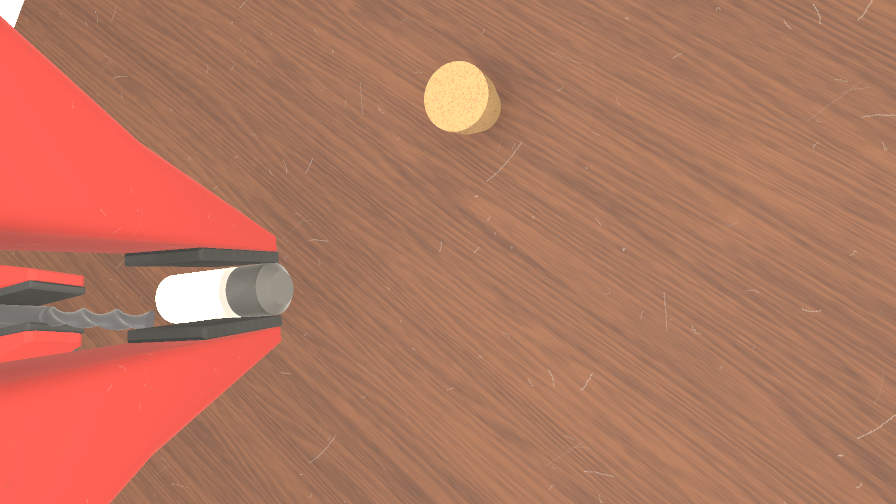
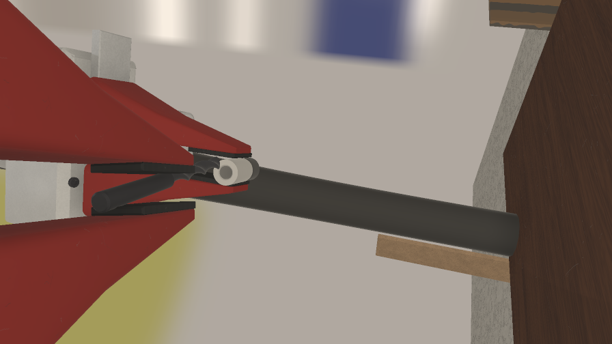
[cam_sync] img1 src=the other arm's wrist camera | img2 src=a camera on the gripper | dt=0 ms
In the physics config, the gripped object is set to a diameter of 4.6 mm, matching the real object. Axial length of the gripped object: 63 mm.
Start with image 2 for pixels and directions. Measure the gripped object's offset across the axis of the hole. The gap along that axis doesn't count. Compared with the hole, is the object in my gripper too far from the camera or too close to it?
It's too close to the camera.
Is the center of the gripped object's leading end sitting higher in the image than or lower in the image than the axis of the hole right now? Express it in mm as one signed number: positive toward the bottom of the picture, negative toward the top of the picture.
-3.9
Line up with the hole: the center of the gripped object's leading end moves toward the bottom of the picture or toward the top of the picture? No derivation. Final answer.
down
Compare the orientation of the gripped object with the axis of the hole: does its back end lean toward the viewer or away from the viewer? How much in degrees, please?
0 deg
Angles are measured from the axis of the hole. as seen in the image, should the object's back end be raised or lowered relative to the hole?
it should be raised.
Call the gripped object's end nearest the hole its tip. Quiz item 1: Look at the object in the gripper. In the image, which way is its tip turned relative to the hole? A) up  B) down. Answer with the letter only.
A
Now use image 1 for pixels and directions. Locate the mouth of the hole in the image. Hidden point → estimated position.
[176, 299]
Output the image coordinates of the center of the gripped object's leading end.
[150, 321]
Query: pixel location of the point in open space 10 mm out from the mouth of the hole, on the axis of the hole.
[142, 302]
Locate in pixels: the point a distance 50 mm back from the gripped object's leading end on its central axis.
[12, 314]
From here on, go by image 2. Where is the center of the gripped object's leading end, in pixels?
[217, 162]
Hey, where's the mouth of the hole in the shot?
[225, 172]
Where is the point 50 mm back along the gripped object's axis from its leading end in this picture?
[134, 190]
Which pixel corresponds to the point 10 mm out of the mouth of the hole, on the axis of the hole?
[214, 174]
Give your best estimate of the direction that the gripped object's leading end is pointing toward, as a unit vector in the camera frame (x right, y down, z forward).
[0.19, -0.15, 0.97]
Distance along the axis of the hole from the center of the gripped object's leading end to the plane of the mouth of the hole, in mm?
7.7 mm
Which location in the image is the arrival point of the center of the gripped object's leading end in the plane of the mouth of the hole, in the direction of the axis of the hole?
[225, 161]
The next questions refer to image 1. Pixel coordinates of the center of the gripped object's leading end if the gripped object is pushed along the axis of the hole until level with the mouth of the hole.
[176, 318]
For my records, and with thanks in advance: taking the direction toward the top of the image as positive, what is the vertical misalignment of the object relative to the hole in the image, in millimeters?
-3.9 mm
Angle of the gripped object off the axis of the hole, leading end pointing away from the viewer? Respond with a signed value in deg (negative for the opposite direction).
-1
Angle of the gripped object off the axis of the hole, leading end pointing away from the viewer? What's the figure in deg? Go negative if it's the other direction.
-1
